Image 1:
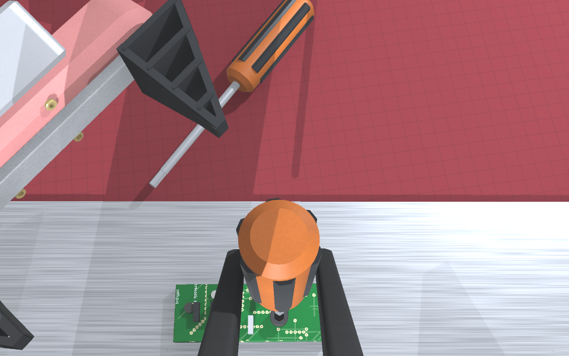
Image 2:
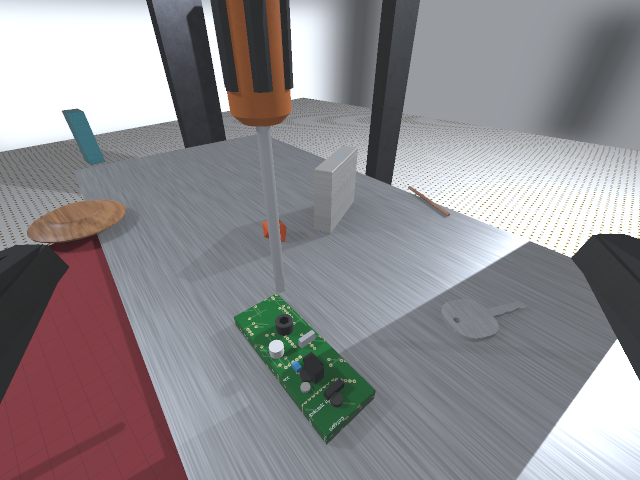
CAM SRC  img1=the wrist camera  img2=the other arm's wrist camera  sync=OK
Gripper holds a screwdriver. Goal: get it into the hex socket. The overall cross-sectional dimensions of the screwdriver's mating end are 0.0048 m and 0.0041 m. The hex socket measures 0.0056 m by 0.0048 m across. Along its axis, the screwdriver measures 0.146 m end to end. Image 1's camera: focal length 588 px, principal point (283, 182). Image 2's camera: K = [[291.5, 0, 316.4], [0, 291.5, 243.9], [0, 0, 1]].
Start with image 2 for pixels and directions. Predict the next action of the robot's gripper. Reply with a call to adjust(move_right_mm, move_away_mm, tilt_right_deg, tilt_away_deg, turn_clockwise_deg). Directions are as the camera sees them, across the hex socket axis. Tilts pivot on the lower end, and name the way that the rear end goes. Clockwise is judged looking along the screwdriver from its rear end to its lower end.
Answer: adjust(0.2, -0.2, 0, 0, 0)
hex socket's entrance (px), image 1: (279, 316)
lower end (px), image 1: (279, 310)
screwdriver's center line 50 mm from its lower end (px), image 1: (279, 295)
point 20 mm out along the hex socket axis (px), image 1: (279, 311)
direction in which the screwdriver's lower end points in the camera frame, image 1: [-0.01, 0.33, 0.95]
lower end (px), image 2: (280, 290)
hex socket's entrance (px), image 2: (284, 320)
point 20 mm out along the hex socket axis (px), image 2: (281, 293)
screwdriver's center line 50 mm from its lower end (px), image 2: (270, 196)
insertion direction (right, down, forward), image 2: [0.00, 0.81, 0.58]
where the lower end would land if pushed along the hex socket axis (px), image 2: (283, 320)
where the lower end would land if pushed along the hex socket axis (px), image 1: (279, 315)

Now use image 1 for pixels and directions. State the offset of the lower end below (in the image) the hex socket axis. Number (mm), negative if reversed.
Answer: 0
